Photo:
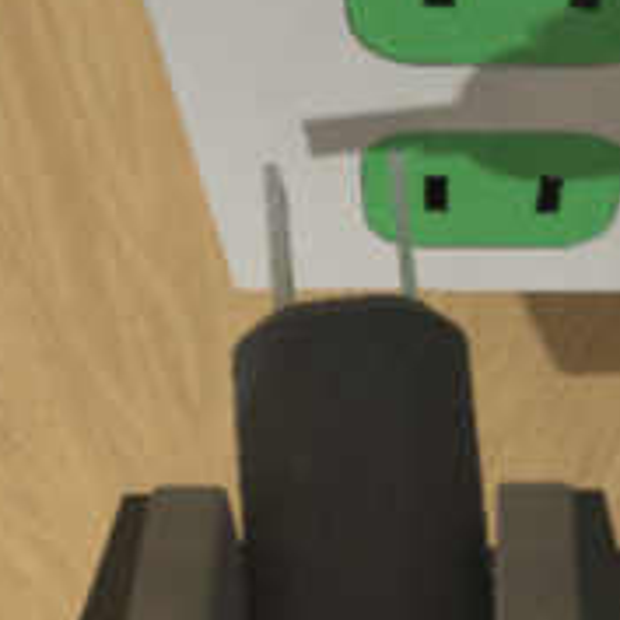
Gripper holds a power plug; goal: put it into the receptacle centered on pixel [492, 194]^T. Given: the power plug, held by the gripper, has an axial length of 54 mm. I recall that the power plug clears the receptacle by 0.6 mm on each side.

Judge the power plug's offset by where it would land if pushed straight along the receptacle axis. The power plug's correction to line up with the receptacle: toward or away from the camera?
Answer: Away
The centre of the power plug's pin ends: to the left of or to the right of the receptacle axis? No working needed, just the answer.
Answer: left
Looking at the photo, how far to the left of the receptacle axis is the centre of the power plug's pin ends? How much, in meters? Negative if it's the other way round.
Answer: 0.0167
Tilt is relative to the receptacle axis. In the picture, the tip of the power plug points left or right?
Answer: left
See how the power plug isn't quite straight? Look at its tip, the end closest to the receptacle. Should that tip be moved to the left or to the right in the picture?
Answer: Right
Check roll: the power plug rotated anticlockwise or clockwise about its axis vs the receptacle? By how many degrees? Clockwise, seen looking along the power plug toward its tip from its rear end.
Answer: anticlockwise, 2.9 degrees
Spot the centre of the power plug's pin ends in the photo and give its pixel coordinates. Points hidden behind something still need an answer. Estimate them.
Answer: (336, 172)
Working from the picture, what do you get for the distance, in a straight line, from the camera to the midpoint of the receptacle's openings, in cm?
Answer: 14.6 cm
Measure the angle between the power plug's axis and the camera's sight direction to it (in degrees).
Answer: 57.6 degrees
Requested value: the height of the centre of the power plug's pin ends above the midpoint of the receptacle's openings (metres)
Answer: 0.0035 m
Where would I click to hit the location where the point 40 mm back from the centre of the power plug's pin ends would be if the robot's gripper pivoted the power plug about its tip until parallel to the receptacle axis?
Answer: (330, 547)
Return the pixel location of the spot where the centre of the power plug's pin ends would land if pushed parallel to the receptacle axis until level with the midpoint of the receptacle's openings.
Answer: (337, 141)
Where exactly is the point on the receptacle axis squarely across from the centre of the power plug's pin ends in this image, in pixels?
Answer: (492, 223)
